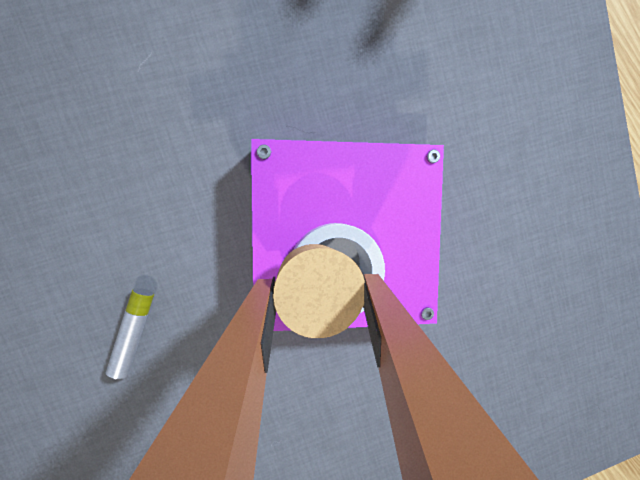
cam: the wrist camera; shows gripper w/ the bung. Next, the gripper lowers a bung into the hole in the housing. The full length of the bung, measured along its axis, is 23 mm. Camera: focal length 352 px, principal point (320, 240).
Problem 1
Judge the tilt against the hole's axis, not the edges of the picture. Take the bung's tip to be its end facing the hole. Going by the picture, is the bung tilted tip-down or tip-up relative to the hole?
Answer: tip-up
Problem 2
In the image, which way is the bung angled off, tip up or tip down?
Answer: Tip up
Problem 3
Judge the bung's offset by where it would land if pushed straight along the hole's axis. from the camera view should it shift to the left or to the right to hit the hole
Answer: to the right
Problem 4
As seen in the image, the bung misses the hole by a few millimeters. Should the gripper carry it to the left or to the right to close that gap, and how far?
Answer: To the right, 12.6 mm
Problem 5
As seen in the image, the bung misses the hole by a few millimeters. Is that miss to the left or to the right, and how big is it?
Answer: To the left, 12.6 mm
